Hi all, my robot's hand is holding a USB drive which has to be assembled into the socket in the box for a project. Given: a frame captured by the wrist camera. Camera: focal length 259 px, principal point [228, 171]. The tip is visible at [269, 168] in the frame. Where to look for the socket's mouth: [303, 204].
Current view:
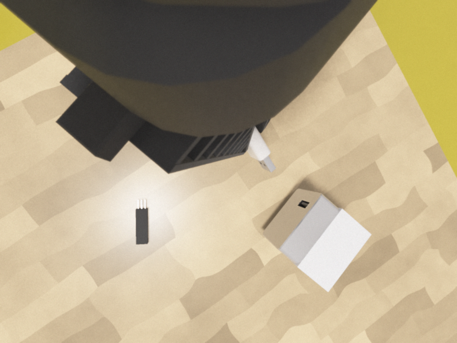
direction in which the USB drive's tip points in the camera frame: [0.53, 0.73, 0.42]
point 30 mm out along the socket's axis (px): [271, 176]
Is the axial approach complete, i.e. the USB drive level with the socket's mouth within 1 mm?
no
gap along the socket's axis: 35.2 mm
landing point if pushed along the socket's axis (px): [307, 201]
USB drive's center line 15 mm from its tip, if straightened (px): [252, 153]
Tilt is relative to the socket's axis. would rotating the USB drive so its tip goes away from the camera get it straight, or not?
no
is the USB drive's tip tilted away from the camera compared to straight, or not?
yes
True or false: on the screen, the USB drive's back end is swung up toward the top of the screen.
True
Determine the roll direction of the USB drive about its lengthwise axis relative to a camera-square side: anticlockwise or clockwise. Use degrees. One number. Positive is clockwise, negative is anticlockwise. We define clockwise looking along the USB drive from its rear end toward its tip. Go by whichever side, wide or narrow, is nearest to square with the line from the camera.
-17
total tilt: 22°
